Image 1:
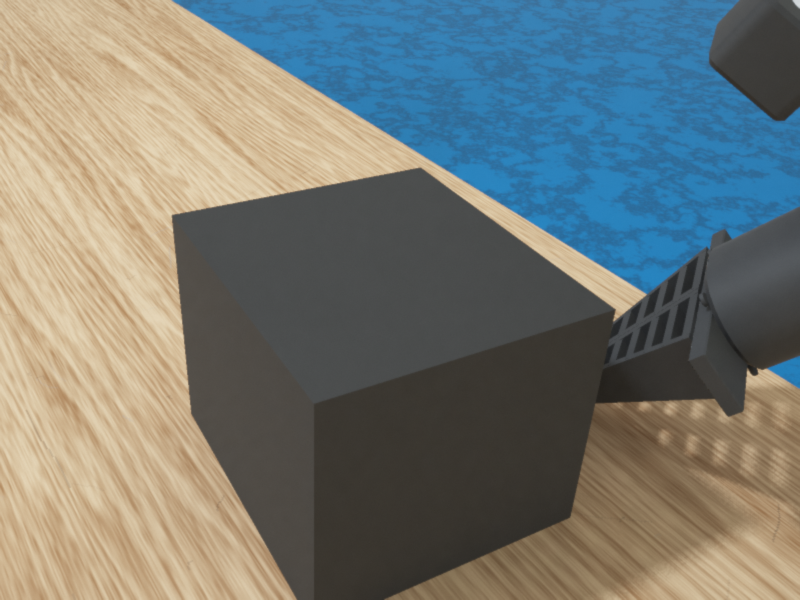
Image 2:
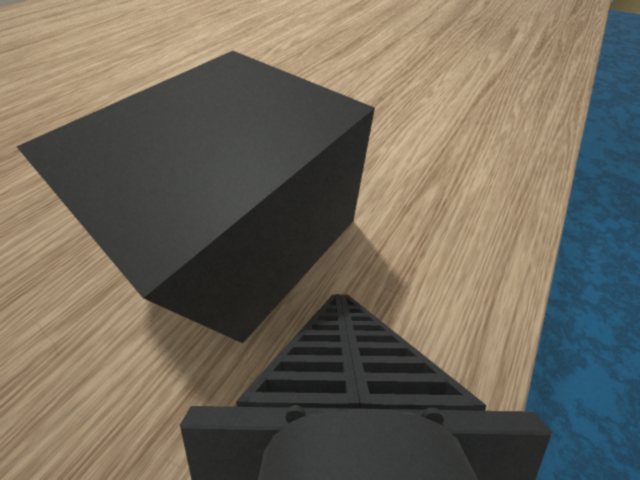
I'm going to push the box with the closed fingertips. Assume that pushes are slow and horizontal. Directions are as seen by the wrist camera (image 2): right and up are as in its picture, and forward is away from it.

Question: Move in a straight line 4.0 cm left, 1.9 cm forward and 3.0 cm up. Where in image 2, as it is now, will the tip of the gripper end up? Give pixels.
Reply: (280, 249)

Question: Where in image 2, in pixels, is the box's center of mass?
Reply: (237, 195)

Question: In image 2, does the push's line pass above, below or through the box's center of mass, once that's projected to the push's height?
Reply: Through it

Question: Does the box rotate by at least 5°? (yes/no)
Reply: no

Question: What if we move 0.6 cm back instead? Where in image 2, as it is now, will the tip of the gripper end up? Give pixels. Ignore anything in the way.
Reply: (340, 301)

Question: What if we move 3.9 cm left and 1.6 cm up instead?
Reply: (276, 273)

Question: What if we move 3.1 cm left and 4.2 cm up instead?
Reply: (289, 230)

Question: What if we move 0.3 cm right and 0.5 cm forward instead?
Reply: (343, 296)
